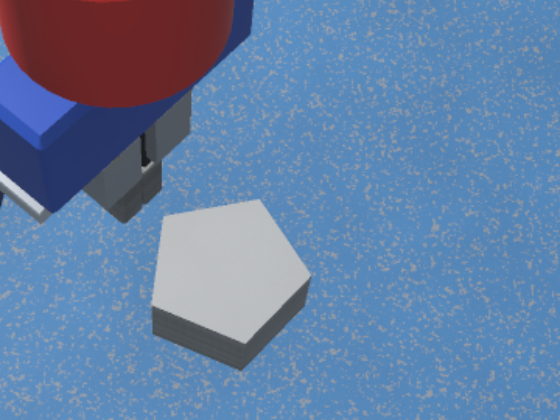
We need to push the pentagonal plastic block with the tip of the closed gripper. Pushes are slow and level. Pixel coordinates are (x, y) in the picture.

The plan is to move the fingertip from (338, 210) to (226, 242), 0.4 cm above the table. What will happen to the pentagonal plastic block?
It slides, and turns counterclockwise by about 30° (seen from above).

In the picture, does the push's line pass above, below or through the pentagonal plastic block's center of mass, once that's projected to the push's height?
Above it

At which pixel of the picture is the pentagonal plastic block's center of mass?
(224, 282)

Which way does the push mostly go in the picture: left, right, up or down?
left
